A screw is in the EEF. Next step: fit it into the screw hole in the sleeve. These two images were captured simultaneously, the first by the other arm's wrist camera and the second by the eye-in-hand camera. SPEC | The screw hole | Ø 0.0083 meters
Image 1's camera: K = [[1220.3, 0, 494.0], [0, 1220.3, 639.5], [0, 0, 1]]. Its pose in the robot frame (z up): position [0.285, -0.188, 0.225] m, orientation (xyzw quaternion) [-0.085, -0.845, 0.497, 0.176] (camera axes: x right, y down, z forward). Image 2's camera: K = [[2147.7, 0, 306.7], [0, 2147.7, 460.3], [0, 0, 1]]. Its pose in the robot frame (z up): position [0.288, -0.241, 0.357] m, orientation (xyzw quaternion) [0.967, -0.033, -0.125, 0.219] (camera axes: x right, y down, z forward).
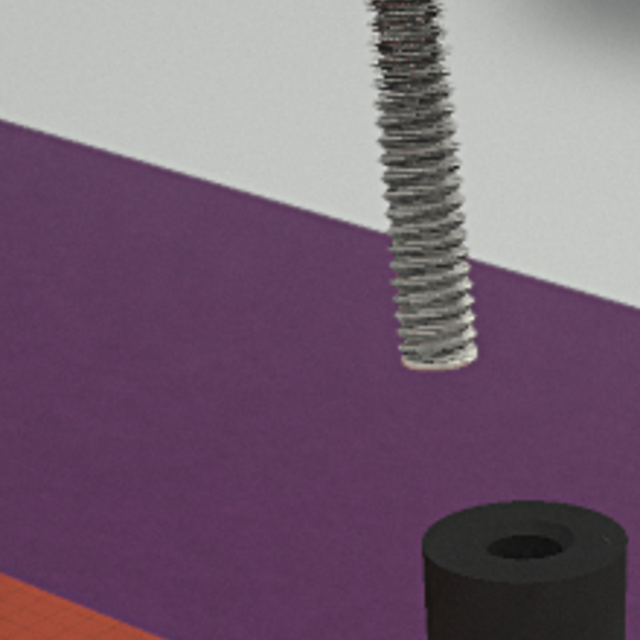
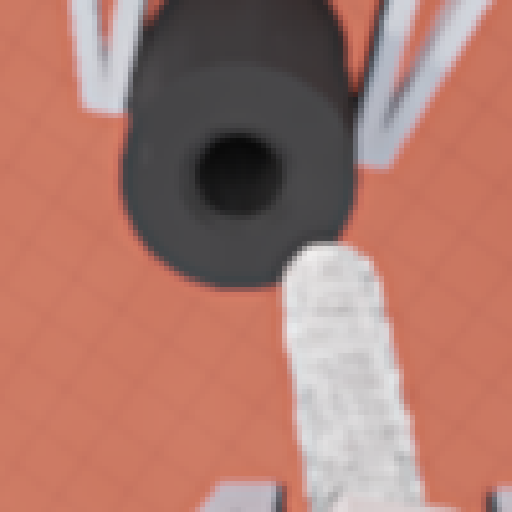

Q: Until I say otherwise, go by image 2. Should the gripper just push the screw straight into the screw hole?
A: No. Tilt the screw's rear end 3° left, pivoting on its tip. Shift the screw 0.81 cm left and 0.18 cm toward the camera. Then slide it straight in.
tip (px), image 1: [439, 360]
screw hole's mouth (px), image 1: [524, 538]
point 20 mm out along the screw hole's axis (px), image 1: [522, 354]
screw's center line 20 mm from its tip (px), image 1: [419, 148]
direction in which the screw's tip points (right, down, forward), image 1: [0.07, 0.88, 0.48]
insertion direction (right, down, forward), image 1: [0.02, 0.88, 0.47]
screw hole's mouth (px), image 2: [238, 181]
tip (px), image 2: [330, 286]
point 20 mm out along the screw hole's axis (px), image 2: [233, 267]
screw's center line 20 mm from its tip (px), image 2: [347, 392]
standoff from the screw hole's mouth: 1.95 cm
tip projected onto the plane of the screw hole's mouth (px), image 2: [327, 201]
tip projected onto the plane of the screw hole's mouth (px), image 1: [447, 539]
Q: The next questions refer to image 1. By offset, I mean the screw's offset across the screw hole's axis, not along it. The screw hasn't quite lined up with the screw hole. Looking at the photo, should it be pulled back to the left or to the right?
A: It should be pulled back to the right.
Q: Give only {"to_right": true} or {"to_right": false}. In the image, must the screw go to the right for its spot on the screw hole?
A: {"to_right": true}
